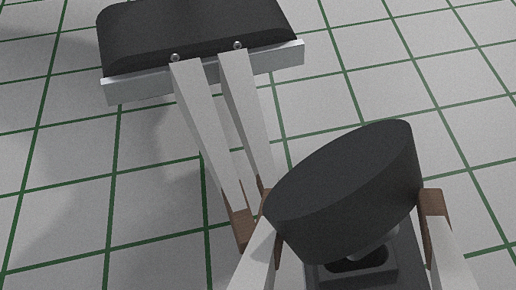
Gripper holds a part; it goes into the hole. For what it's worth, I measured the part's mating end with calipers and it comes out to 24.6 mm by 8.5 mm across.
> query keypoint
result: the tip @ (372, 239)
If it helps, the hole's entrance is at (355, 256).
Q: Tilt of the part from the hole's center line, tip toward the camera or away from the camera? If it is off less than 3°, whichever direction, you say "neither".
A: Away

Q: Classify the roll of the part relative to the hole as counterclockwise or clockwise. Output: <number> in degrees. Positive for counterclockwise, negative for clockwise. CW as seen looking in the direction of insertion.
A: 19

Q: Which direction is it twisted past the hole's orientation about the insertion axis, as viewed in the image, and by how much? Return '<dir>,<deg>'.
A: counterclockwise,19

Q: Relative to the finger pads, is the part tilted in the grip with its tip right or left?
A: Right

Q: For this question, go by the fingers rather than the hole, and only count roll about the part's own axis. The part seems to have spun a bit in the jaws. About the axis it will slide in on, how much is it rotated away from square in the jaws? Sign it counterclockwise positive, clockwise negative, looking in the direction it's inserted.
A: 30°

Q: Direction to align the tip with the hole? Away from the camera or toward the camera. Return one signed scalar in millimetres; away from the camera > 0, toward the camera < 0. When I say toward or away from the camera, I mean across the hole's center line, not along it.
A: 2.2

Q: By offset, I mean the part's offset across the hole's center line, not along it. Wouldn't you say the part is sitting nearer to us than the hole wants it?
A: Yes

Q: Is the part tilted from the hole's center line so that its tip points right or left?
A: Right

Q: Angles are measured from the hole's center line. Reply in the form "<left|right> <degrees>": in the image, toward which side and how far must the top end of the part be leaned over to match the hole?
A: right 10

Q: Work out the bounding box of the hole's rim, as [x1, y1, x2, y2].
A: [323, 241, 387, 272]

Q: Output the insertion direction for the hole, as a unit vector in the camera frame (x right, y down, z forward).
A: [0.01, 0.74, 0.68]

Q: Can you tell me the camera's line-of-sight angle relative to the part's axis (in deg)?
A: 22

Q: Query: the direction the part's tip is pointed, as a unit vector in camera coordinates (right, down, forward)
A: [0.20, 0.60, 0.78]

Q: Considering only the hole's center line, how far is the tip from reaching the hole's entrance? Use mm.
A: 17.6 mm

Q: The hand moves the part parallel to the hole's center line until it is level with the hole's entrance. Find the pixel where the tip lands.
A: (371, 261)

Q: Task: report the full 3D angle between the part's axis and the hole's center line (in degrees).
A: 14
